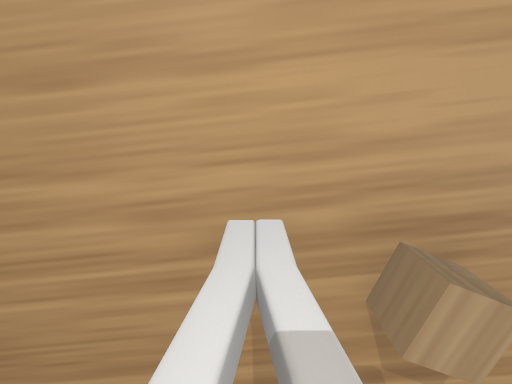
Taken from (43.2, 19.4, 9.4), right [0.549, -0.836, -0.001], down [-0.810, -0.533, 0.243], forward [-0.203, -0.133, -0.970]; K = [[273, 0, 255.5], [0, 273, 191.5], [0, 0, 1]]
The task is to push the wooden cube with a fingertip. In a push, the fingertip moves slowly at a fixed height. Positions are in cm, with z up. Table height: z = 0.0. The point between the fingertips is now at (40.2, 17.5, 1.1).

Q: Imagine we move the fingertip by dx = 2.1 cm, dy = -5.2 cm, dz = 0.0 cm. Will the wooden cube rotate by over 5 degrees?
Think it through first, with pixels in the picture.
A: The push goes from (255, 238) to (420, 268).
In the picture, it goes mostly right.
The center of mass is at (435, 306). Projected to the push's height, it's at (431, 302).
The push's line passes above the center of mass.
Pushing right, above the center of mass, turns it clockwise.
Answer: Yes.

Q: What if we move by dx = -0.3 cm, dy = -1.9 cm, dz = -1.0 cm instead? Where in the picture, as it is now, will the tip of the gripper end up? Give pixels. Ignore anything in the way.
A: (294, 260)

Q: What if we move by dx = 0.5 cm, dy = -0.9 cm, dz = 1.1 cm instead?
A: (290, 254)

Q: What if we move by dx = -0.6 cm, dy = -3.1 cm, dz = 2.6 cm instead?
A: (343, 361)
